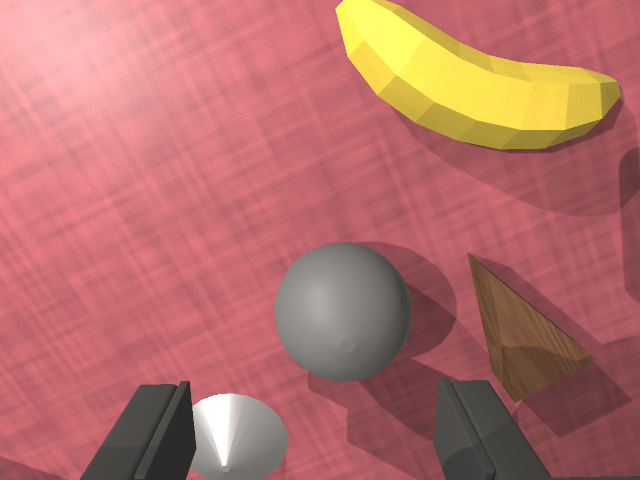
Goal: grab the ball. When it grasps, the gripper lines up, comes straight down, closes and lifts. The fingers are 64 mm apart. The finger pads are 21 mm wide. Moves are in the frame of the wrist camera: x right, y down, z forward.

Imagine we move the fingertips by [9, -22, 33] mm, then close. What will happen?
It's held firmly, and lifts cleanly.

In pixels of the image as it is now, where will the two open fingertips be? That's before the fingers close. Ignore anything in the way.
[249, 310] and [437, 308]

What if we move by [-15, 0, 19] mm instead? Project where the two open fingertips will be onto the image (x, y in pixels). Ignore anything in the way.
[161, 390] and [369, 387]

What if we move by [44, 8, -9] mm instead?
[365, 460] and [625, 456]
